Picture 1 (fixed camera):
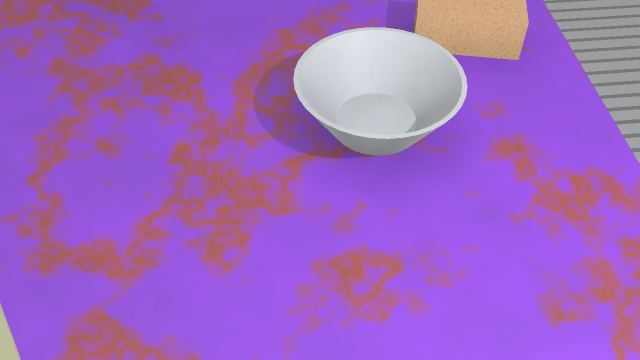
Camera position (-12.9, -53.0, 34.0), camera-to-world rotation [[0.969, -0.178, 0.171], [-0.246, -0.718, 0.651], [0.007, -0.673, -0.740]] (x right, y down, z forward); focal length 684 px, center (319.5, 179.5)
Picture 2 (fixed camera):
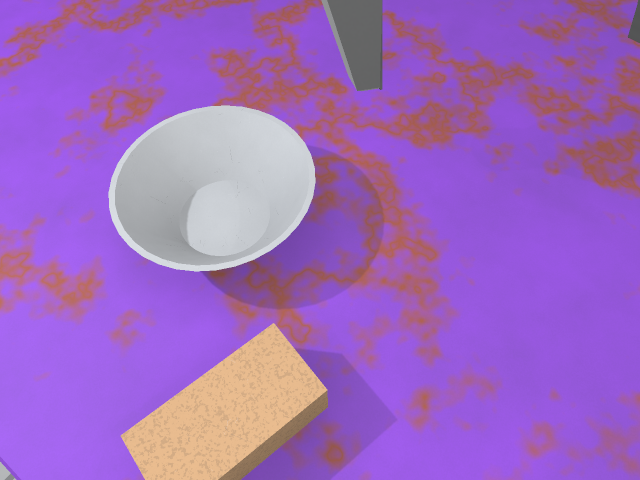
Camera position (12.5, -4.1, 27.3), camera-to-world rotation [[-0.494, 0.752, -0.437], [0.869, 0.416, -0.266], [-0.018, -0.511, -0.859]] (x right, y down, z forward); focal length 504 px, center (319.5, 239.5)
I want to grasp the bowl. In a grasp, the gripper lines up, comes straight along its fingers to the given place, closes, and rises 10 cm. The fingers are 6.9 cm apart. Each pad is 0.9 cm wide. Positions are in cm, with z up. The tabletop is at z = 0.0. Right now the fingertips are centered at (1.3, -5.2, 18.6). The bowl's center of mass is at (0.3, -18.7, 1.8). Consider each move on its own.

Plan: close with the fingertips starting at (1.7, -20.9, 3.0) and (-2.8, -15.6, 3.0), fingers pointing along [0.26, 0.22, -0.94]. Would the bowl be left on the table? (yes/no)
yes

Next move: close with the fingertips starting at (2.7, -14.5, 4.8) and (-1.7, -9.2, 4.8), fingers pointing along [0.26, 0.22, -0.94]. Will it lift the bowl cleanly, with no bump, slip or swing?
No.

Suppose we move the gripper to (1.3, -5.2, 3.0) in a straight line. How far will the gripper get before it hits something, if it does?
All the way

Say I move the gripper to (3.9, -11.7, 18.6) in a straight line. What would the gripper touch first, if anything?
Nothing
